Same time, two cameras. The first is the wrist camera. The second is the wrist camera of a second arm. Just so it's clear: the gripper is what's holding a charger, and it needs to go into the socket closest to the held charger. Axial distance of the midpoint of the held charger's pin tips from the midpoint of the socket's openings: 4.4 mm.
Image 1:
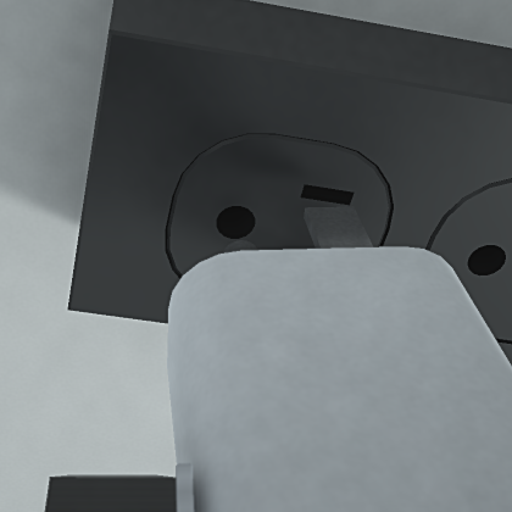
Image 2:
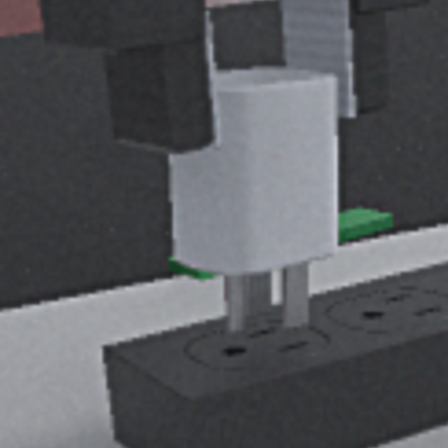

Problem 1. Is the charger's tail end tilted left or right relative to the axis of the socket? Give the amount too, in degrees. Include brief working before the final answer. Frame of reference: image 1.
Leading end at (283, 251)
30 mm back along its center line: (339, 424)
If it were straight, that would be at (321, 420)
The difference has a component of 16.6 px right
At about 10.02 px/mm, that's 16.6 / 10.02 = 1.7 mm
Its tail end leans asin(1.7 / 30) = 3° that way, so its leading end points left
So: 3 deg right
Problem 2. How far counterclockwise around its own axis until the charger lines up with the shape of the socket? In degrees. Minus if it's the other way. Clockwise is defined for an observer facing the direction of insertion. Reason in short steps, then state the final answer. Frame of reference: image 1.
Across its leading end, its midline runs from (222, 253) to (344, 250)
Matched to the socket, that would run from (223, 245) to (342, 258)
So it's rolled about 9° counterclockwise
So: -9
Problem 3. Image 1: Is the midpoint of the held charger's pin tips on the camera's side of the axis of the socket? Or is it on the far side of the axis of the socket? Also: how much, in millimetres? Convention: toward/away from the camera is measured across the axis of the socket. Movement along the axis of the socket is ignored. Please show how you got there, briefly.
Image 1: leading end at (283, 251), socket at (277, 228)
Image 2: leading end at (258, 325), socket at (257, 344)
Let g be the gap along the axis, d the offset away from image 1's camera, and s the offset to the right in image 1
s ≈ 0.1 mm
In image 1 it looks 3.1 mm out along the axis: 0.56 g + 0.83 d = 3.1
In image 2 it looks 4.1 mm out along the axis: 0.94 g - 0.2 d + 0.26 s = 4.1
Solving: g = 4.5 mm, d = 0.7 mm
So: 0.7 mm to the far side
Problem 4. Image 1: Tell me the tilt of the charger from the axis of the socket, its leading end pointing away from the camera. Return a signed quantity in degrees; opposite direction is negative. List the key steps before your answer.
If it were straight, the charger would be seen about 35° from end-on
It's seen about 37° from end-on
Its tail end leans 37 - 35 = 2° away from the camera, so its leading end points towards the camera
So: -2
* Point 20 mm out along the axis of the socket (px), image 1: (298, 323)
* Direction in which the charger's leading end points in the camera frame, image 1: [-0.08, -0.55, 0.83]
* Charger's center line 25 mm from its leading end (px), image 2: (255, 211)
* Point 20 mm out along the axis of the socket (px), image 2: (249, 255)
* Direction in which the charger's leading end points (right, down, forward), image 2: [0.00, 0.93, 0.37]
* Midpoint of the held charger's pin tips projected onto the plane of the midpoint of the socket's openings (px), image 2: (260, 345)
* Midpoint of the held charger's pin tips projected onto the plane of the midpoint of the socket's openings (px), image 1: (279, 233)
